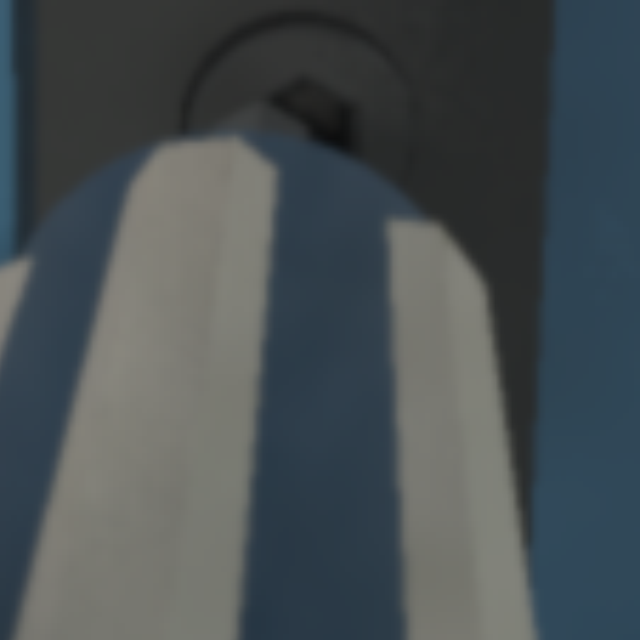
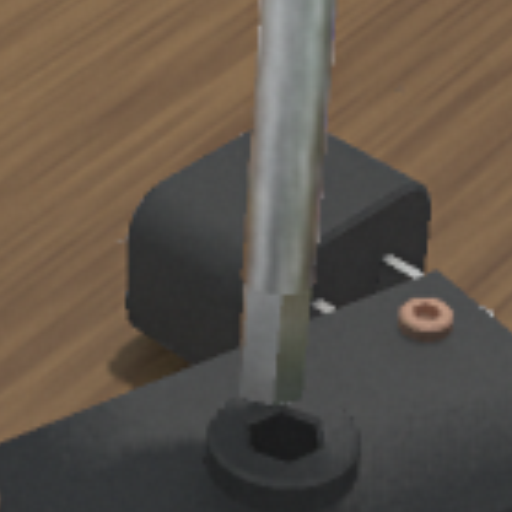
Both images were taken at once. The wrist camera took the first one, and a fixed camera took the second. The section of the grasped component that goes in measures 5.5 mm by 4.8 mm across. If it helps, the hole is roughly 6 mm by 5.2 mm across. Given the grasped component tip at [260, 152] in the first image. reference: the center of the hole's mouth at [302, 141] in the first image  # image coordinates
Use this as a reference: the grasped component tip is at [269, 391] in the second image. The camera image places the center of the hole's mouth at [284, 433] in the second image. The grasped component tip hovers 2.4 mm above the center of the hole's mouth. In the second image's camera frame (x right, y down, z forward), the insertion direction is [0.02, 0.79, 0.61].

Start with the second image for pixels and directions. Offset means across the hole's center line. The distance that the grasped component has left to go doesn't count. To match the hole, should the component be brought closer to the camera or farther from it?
Closer
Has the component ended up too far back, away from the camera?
Yes
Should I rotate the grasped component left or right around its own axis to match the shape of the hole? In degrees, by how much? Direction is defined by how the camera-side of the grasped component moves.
0°
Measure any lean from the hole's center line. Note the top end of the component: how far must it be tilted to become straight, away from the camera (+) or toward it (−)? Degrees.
-10°
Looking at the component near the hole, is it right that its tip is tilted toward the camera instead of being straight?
Yes
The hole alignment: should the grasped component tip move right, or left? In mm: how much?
Right, 1.3 mm
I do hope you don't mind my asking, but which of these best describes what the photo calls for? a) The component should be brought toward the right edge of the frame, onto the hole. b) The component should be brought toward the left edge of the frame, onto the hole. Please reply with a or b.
a
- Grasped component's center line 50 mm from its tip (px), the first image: [233, 405]
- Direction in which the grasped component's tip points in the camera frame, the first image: [0.01, -0.28, 0.96]
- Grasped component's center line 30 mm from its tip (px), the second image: [296, 33]
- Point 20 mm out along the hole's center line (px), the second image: [298, 225]
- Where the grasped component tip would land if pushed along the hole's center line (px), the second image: [268, 415]
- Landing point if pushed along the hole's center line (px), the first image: [255, 138]
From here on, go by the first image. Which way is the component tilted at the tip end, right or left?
Right
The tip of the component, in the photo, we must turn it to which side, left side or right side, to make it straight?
left
